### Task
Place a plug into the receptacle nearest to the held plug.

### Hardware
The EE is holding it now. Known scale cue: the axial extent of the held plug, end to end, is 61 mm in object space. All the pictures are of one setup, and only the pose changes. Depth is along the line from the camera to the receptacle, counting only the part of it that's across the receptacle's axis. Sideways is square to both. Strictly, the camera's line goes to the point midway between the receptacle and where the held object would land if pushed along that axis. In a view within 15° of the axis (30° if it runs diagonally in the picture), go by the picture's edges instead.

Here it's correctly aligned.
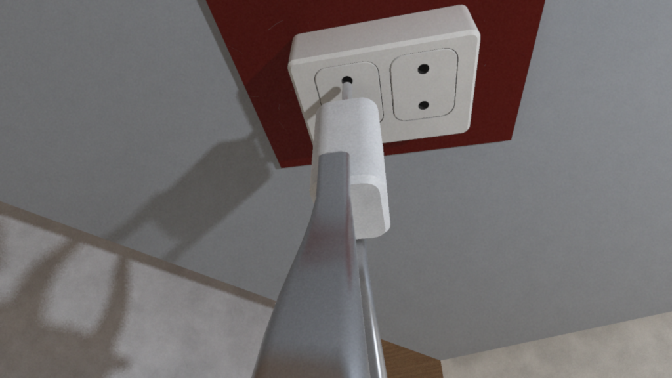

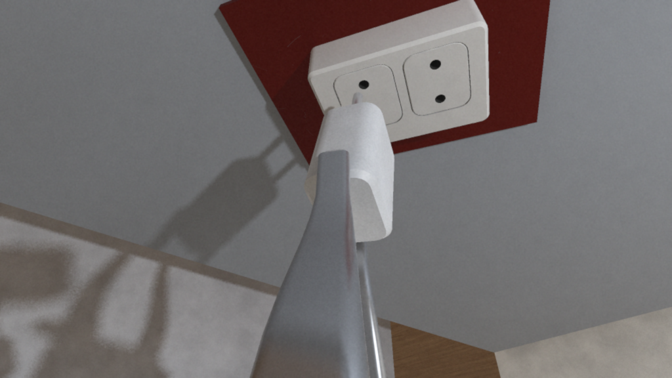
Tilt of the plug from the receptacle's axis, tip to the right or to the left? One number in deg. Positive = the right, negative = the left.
6
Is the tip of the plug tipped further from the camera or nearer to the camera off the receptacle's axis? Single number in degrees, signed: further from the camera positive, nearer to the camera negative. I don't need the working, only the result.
6
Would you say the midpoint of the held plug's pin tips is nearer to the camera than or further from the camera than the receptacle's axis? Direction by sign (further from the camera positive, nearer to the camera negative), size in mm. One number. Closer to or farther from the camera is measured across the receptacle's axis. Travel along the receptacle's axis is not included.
-1.9

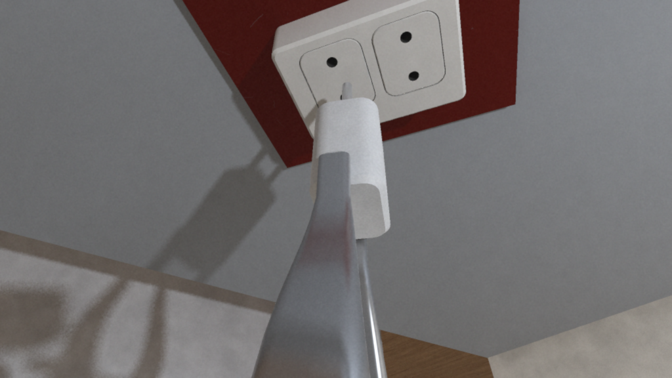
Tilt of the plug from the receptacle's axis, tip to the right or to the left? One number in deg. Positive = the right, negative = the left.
3
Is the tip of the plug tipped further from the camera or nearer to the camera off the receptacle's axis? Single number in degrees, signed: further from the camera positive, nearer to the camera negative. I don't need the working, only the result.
-2
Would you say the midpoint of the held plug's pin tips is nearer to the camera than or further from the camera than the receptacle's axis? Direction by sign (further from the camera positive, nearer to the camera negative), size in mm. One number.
6.5

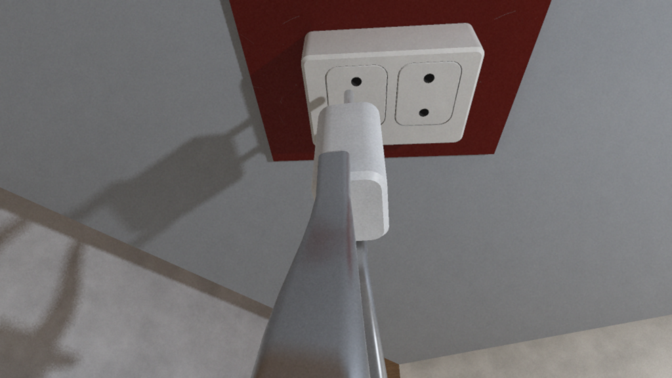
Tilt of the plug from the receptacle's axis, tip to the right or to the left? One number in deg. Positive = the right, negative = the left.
0
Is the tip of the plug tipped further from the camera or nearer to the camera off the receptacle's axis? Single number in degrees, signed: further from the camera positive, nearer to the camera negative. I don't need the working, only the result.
4

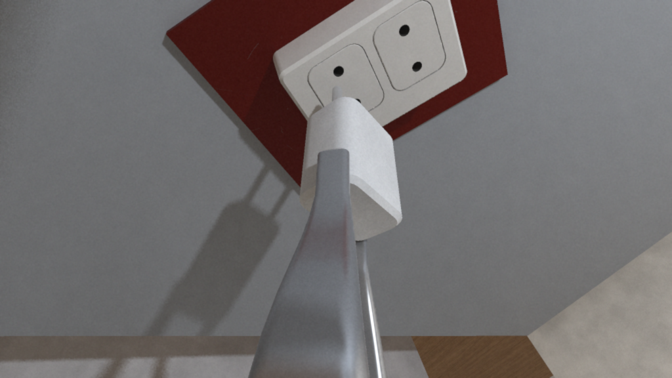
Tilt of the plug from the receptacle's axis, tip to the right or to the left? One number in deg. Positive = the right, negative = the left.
17
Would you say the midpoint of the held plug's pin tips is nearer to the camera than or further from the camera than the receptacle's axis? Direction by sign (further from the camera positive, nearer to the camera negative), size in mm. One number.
2.8

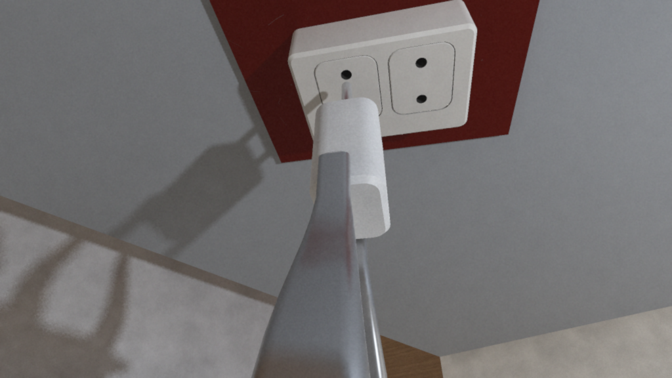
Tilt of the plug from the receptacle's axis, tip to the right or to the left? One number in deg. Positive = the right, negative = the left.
0
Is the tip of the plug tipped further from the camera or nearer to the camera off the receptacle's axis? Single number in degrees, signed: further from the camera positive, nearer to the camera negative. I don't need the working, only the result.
0
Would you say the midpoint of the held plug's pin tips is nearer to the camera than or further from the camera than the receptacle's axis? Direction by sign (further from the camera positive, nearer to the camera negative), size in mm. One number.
0.0

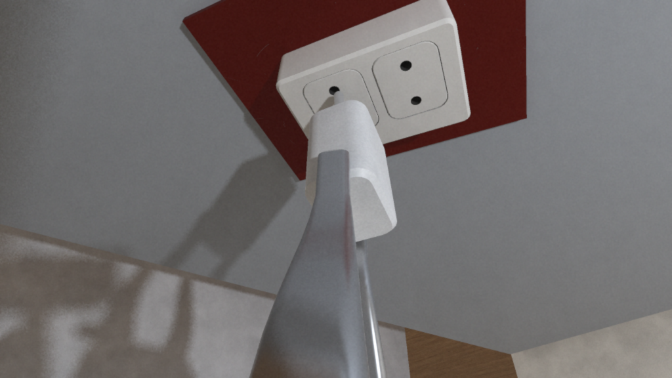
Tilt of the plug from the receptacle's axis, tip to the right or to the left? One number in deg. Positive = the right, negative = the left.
-1
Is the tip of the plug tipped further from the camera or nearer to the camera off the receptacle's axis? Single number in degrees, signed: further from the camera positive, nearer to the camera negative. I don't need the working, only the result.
5
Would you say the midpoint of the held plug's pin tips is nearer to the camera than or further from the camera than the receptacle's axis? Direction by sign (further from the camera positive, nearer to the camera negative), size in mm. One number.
-0.1
